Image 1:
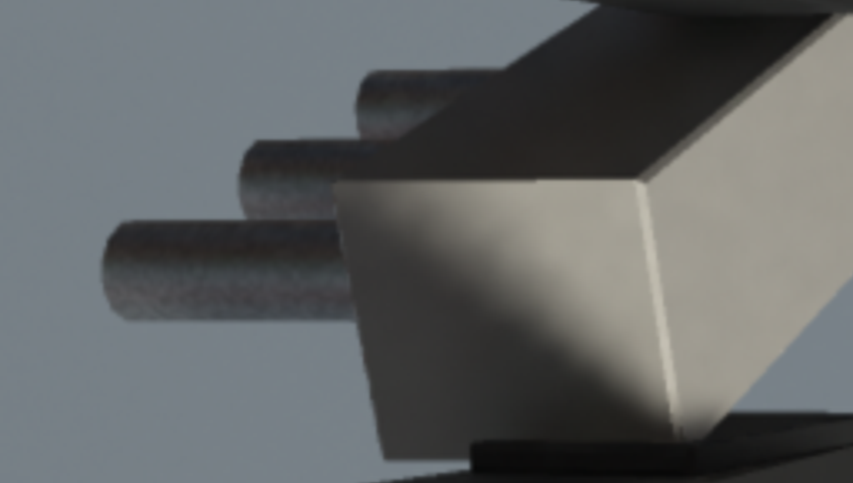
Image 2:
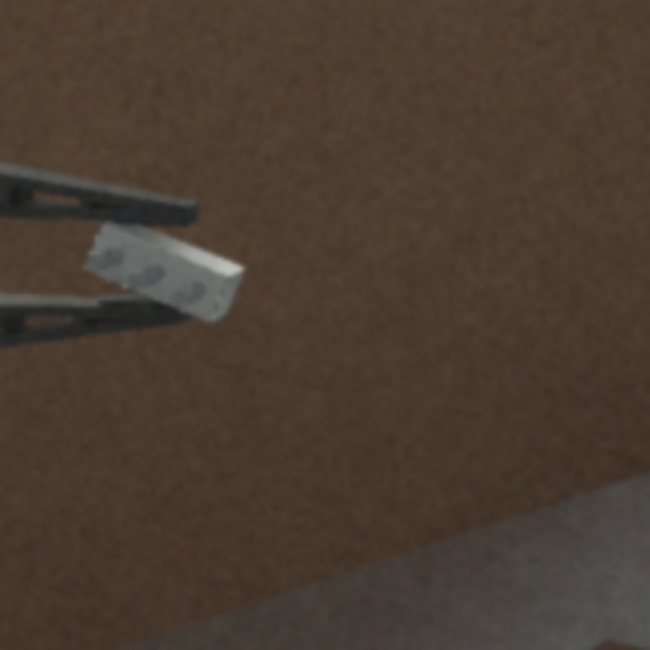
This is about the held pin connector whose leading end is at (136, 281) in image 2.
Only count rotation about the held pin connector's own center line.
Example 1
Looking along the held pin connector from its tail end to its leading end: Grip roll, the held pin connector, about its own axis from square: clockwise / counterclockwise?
Counterclockwise
